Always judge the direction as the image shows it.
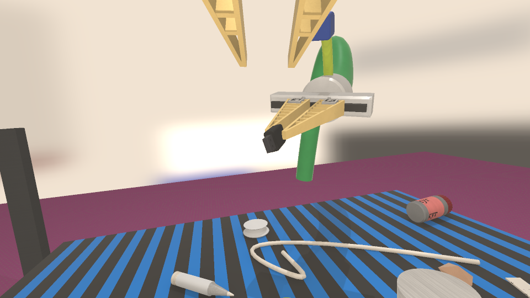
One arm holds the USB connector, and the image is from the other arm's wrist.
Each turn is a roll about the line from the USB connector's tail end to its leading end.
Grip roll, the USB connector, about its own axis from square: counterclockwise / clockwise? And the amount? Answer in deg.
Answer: 18° counterclockwise
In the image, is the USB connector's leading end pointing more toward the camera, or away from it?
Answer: toward
